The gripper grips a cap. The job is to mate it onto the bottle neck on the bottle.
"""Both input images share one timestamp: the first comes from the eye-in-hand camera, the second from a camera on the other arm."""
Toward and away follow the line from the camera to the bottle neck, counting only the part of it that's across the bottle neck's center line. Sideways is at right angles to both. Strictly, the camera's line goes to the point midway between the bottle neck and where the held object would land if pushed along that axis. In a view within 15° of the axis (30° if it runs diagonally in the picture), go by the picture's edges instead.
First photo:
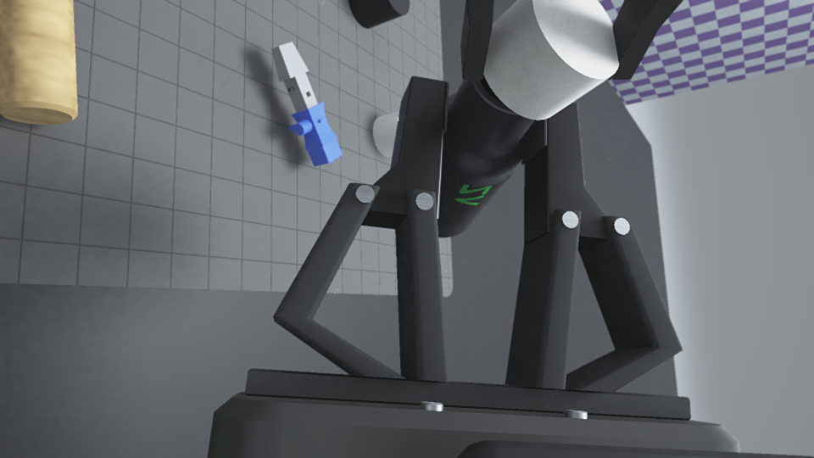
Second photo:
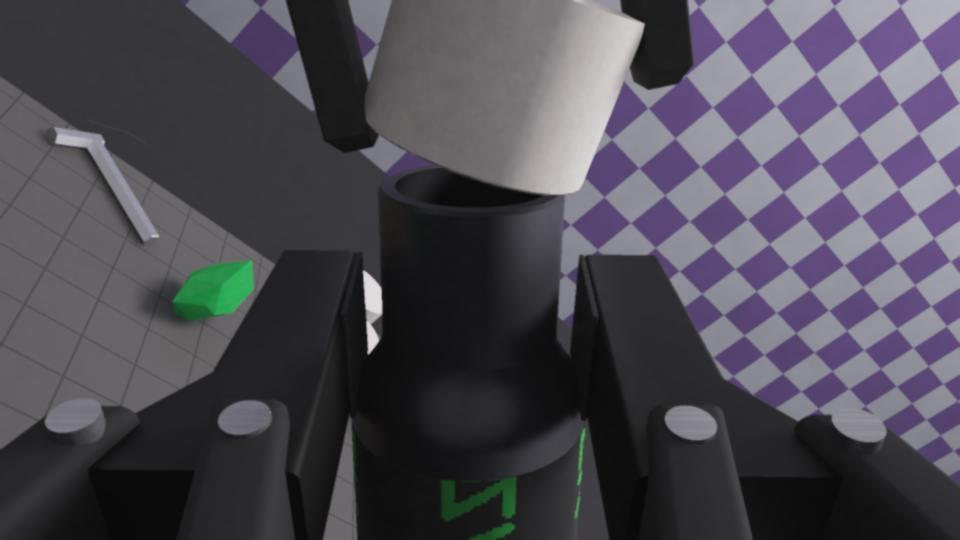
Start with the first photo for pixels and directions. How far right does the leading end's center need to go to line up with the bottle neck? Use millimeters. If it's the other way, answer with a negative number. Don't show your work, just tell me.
-1

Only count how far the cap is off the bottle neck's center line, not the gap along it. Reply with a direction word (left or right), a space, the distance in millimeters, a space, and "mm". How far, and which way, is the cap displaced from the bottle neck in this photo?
right 1 mm

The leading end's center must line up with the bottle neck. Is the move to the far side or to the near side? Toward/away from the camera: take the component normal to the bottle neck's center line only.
far side

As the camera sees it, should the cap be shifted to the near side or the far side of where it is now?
the far side
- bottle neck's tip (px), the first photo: (512, 77)
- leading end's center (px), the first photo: (520, 72)
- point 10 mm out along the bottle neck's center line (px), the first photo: (527, 51)
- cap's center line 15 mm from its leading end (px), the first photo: (564, 36)
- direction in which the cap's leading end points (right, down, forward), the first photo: [-0.50, 0.31, 0.81]
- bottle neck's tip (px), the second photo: (471, 185)
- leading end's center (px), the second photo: (472, 146)
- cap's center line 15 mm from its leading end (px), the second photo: (516, 18)
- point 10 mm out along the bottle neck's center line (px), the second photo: (473, 101)
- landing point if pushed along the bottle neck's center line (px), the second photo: (471, 191)
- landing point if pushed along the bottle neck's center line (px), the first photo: (512, 85)
